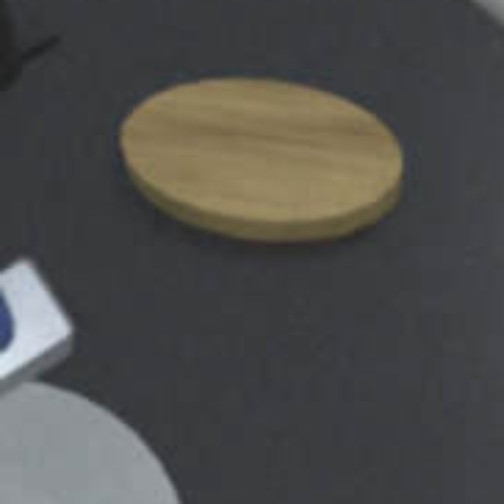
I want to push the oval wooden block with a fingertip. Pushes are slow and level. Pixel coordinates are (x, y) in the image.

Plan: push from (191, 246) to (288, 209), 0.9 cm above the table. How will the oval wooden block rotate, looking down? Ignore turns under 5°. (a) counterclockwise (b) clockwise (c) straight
a

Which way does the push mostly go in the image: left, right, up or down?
right
